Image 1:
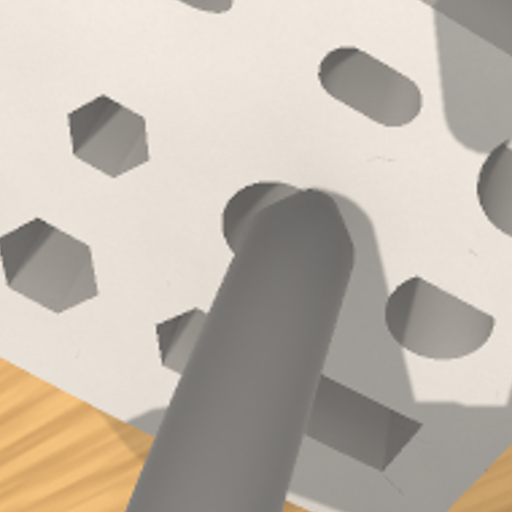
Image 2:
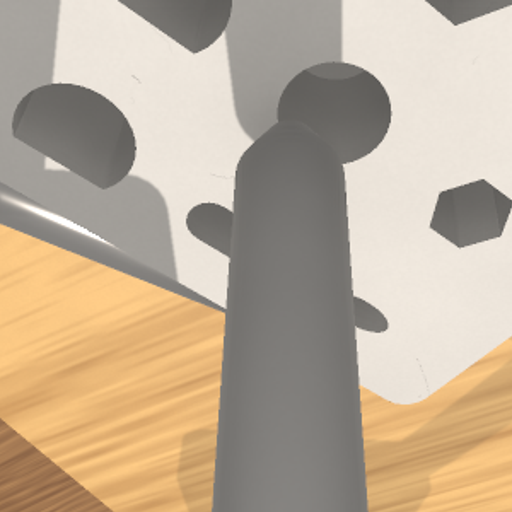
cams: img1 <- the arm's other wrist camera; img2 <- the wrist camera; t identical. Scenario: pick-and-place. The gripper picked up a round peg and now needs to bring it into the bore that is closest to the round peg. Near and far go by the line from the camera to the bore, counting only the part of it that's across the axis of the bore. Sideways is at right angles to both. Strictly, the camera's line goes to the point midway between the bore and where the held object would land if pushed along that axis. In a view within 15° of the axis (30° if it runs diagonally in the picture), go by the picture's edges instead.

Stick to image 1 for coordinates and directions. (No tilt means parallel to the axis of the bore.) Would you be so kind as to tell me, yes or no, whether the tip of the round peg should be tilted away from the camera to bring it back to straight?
Yes
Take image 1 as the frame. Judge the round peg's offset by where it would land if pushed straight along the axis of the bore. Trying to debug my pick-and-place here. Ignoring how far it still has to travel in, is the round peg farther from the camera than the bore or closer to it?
Closer
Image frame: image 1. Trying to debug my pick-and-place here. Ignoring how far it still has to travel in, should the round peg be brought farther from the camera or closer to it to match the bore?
Farther
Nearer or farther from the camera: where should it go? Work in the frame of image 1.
farther
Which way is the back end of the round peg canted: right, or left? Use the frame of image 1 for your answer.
It's canted left.
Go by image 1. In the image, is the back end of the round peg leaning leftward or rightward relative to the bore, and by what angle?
Leftward, 2°
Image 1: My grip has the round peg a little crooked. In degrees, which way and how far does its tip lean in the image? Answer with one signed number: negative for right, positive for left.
-2°
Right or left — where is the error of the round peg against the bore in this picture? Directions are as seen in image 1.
Right
